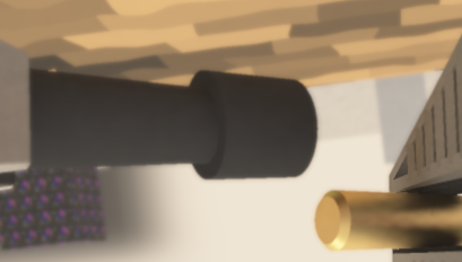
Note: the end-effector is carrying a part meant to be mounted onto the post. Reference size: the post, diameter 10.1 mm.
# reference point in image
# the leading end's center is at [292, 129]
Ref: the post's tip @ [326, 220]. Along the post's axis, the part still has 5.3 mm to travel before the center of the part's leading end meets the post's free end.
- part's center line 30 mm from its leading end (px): [78, 121]
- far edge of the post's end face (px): [314, 218]
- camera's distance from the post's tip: 8.9 cm
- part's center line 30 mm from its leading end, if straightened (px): [76, 103]
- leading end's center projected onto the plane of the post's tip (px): [321, 132]

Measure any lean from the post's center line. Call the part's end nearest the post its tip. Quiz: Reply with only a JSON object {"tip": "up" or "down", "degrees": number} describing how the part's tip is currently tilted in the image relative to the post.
{"tip": "up", "degrees": 4}

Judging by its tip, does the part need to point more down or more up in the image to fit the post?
down

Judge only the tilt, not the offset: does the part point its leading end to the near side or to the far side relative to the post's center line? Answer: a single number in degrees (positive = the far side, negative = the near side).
1

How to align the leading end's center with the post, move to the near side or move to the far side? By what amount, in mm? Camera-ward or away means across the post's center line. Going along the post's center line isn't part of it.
near side, 2.8 mm

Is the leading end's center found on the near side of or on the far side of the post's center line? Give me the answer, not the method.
far side

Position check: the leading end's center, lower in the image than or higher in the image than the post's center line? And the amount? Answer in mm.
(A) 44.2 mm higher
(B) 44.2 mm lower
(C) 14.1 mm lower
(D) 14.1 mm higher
D

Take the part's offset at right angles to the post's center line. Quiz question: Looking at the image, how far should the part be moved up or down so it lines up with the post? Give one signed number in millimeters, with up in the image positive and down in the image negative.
-14.1 mm
